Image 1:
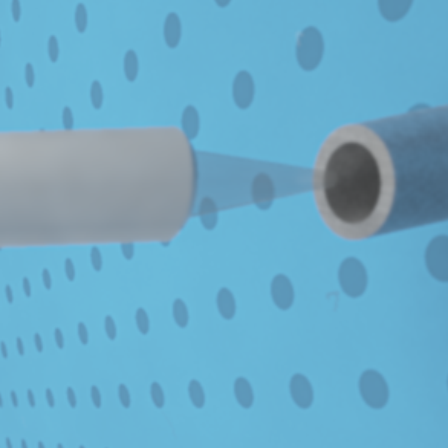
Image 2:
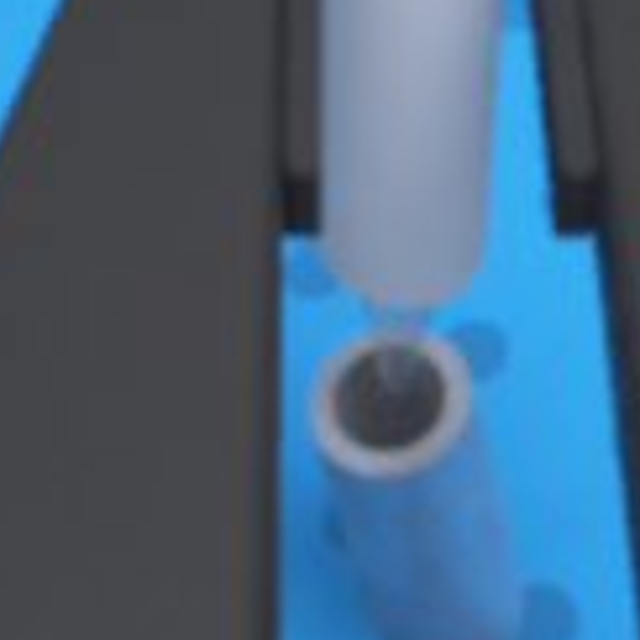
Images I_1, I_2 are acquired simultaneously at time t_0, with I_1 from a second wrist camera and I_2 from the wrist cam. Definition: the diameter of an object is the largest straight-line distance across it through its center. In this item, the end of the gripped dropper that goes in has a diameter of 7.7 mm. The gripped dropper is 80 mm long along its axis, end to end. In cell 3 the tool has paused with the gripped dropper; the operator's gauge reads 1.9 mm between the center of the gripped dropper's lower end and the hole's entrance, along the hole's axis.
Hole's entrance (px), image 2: (389, 397)
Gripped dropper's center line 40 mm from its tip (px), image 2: (409, 25)
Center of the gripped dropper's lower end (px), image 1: (333, 179)
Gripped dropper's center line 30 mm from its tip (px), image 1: (63, 188)
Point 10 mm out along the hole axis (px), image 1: (267, 201)
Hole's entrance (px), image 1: (351, 183)
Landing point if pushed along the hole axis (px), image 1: (348, 175)
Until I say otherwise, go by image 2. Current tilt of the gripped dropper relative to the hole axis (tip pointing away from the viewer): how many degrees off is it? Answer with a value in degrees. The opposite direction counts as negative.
5
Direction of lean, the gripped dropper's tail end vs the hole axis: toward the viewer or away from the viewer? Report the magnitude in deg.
Toward, 5°
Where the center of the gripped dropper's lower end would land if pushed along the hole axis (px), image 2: (400, 401)
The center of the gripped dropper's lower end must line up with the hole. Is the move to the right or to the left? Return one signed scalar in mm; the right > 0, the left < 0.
-1
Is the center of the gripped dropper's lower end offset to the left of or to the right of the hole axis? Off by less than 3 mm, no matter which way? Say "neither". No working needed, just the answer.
neither
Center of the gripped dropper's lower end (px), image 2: (395, 385)
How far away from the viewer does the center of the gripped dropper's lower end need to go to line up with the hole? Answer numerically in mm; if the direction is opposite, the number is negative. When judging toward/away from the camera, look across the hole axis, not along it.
1
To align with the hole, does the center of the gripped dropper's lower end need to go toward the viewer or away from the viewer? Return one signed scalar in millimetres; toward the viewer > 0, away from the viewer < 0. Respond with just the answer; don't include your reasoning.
-1
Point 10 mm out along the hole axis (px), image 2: (365, 314)
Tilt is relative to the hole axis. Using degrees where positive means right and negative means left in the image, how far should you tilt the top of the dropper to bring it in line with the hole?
-10°
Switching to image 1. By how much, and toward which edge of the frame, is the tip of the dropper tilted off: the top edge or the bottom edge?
10° toward the bottom edge
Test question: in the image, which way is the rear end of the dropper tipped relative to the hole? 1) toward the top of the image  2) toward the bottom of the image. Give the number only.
1
